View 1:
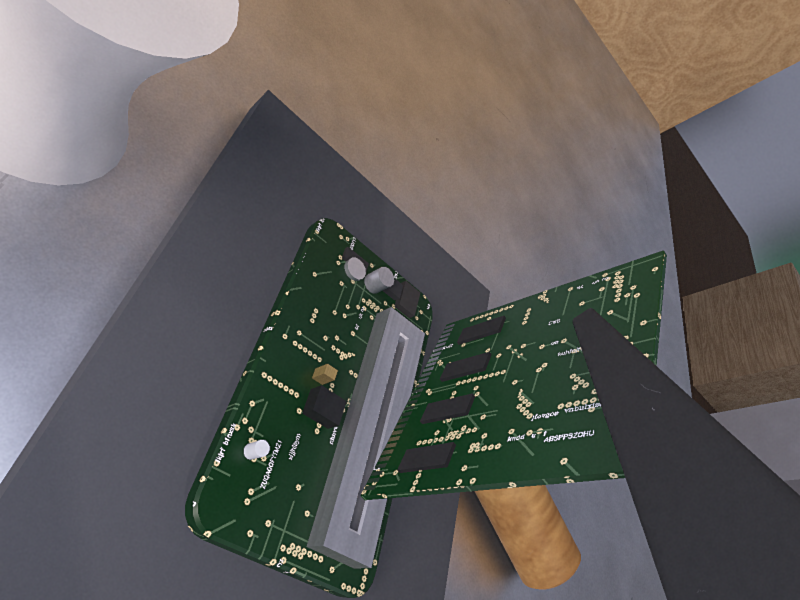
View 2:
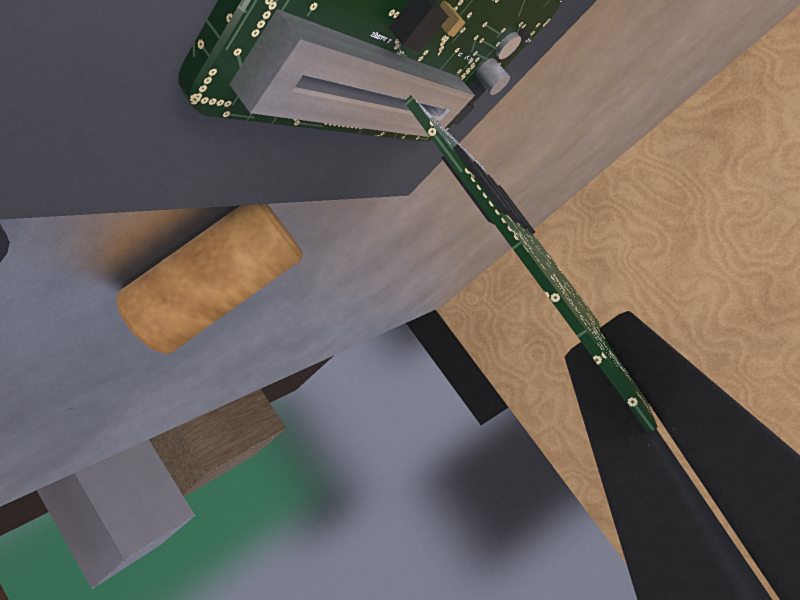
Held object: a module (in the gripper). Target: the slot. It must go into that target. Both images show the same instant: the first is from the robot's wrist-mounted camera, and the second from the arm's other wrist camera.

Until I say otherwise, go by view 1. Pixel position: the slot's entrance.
[382, 422]
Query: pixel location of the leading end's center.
[410, 400]
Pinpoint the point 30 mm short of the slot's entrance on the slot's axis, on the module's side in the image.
[461, 400]
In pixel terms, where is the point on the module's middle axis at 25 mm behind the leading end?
[487, 381]
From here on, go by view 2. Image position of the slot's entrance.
[386, 102]
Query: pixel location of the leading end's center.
[451, 140]
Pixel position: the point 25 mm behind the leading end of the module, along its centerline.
[520, 232]
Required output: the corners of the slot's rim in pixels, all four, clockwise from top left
[304, 77], [448, 111], [441, 118], [295, 89]
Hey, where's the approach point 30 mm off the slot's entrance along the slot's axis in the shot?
[466, 203]
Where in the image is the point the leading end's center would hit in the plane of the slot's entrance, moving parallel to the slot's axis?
[403, 81]
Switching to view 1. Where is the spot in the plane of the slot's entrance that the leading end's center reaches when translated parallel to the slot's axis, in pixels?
[366, 413]
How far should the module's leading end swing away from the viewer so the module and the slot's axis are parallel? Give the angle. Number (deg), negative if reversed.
1
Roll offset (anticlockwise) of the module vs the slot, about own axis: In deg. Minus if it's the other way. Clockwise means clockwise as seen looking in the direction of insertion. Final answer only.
-14
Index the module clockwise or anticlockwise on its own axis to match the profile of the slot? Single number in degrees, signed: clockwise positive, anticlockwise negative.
-14
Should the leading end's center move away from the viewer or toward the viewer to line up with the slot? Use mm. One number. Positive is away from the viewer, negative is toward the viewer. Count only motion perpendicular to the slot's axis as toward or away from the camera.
5.0
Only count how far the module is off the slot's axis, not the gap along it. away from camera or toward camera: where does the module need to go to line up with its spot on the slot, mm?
away from camera, 5.0 mm
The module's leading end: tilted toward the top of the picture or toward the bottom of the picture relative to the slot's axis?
up
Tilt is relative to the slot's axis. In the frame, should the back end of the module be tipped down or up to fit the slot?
up
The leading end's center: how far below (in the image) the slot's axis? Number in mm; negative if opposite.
-3.6
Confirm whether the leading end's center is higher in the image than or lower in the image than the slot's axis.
higher
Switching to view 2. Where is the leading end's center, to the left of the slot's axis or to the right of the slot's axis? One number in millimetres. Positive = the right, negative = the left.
5.8
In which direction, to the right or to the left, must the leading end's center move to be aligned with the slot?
left
